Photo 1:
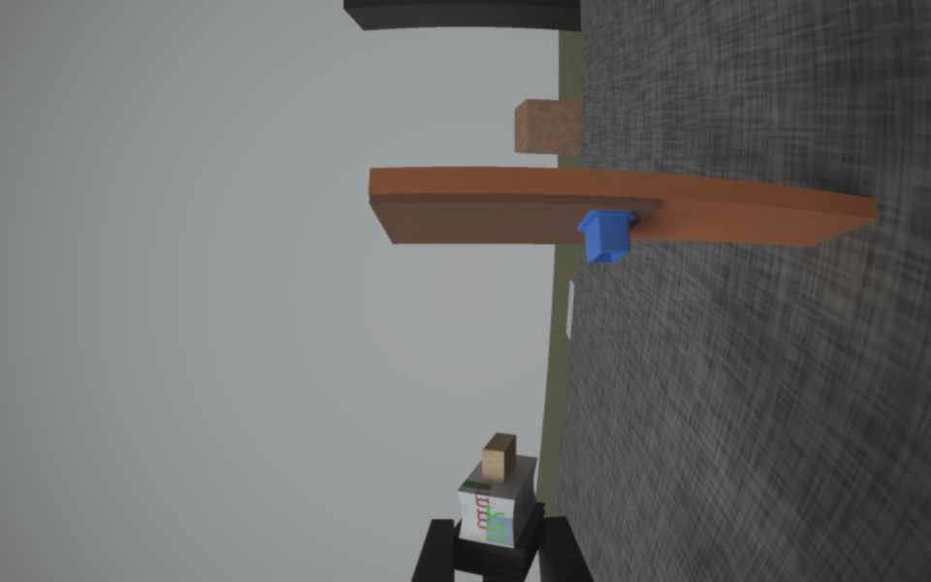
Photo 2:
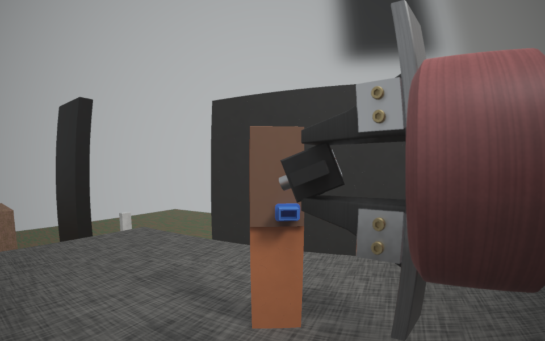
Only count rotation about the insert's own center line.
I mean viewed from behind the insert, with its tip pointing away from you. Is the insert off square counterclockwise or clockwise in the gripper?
Counterclockwise
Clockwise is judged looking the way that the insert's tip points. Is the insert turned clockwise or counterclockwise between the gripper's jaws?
Counterclockwise
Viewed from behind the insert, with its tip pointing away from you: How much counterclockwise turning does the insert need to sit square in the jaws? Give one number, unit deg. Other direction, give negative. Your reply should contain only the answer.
-21
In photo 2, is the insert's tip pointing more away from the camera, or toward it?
Away
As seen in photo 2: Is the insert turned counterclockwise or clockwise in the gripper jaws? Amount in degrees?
21 degrees counterclockwise
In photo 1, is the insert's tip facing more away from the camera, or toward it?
Toward
